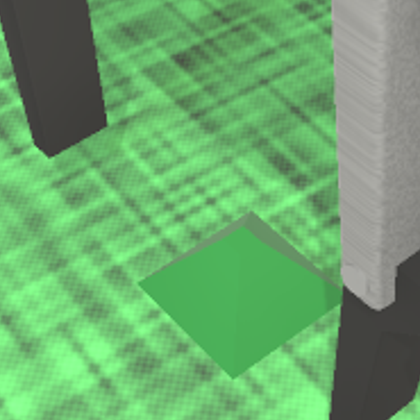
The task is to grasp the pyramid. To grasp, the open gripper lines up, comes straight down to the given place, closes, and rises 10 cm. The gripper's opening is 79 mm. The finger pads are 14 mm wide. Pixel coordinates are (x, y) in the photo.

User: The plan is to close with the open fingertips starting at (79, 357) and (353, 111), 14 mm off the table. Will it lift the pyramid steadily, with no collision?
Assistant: No
